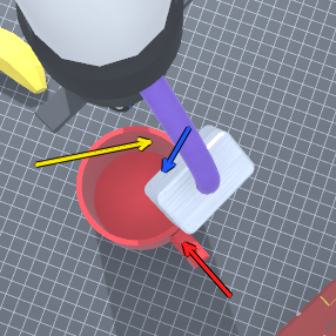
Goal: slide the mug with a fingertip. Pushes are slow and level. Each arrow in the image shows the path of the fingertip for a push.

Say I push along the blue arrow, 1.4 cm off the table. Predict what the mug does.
It slides along with almost no turn.

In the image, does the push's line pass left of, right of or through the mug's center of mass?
Through it

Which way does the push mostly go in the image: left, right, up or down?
down

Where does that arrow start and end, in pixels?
From [188, 128] to [164, 170]
